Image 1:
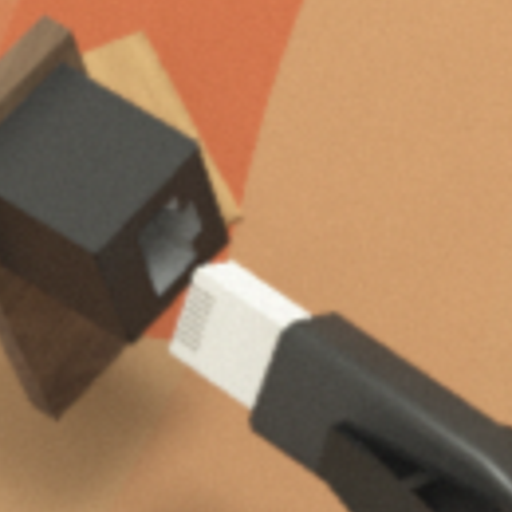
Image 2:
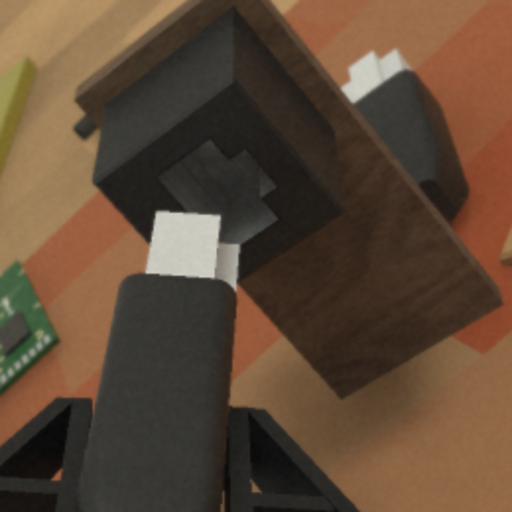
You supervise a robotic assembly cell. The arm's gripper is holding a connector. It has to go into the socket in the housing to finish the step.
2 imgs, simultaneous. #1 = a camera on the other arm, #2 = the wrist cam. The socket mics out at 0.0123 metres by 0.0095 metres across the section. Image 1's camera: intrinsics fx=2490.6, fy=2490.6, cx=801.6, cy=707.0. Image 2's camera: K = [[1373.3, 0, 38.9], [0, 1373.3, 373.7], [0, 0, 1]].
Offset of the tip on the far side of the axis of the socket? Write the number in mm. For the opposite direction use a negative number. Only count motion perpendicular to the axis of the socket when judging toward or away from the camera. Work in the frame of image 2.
3
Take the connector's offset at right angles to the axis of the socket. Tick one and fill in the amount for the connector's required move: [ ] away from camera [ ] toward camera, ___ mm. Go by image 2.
Toward camera, 3 mm
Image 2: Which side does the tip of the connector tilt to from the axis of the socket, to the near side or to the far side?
Near side
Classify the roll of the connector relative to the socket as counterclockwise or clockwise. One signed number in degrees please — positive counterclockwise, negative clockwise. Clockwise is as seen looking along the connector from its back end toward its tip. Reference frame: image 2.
-41
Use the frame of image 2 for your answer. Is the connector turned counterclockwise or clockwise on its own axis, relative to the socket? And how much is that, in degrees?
41 degrees clockwise
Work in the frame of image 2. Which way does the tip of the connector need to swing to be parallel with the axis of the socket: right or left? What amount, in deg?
2 degrees left
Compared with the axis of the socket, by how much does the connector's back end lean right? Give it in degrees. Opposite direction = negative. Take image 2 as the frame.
-2
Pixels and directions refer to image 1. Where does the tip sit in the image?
(199, 305)
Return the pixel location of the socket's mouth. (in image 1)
(166, 247)
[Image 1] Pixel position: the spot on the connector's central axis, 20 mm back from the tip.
(322, 390)
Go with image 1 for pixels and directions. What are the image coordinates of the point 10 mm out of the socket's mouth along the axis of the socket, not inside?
(229, 285)
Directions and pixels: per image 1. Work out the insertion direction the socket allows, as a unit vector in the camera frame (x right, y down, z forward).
[-0.83, -0.51, 0.23]
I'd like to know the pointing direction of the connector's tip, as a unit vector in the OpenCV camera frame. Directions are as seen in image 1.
[-0.80, -0.55, 0.25]
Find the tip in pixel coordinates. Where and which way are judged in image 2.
(185, 259)
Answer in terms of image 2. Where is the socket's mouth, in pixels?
(218, 198)
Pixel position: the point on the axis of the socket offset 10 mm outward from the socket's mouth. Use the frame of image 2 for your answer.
(217, 242)
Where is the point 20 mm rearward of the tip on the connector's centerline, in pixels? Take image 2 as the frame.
(170, 371)
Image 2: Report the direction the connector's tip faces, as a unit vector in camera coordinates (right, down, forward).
[0.15, -0.59, 0.79]
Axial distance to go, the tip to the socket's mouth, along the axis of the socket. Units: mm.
9 mm
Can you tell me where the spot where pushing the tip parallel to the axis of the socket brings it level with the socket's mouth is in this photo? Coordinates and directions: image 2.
(187, 220)
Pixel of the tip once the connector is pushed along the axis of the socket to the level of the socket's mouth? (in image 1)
(143, 271)
